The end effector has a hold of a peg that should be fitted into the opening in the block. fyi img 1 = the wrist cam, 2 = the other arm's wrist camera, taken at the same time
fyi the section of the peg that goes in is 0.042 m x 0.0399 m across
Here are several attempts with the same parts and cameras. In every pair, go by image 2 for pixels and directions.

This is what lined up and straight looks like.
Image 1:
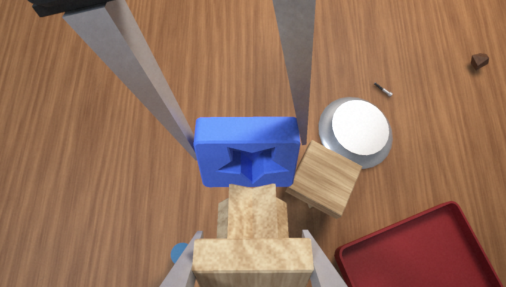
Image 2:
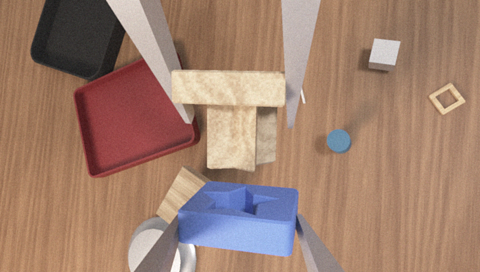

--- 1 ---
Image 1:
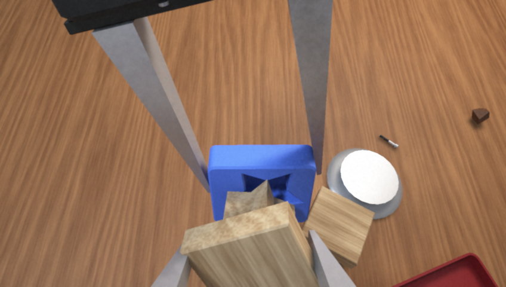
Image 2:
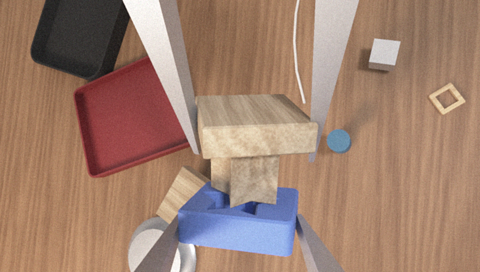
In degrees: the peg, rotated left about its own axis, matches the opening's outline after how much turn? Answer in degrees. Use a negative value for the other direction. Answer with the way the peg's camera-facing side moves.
23.1
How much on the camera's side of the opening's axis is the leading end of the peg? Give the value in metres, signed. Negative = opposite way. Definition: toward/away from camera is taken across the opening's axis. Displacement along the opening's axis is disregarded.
-0.004
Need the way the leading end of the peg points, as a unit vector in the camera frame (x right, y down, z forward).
[-0.02, 0.93, 0.38]
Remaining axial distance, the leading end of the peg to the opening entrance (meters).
0.004 m

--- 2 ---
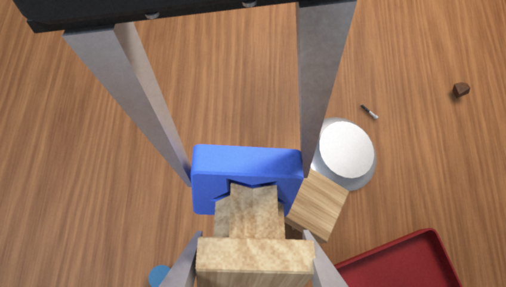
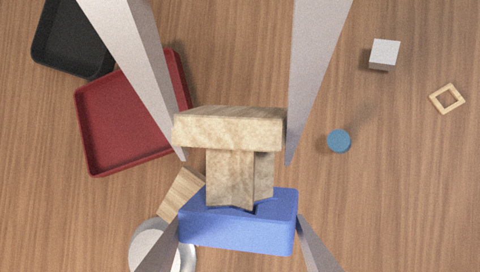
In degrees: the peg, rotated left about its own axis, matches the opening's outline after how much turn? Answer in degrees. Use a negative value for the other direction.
0.0
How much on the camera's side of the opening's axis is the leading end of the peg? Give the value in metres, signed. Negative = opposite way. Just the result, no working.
0.000
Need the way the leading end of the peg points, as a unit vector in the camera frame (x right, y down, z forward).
[-0.02, 0.98, 0.19]
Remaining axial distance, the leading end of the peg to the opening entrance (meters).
0.000 m
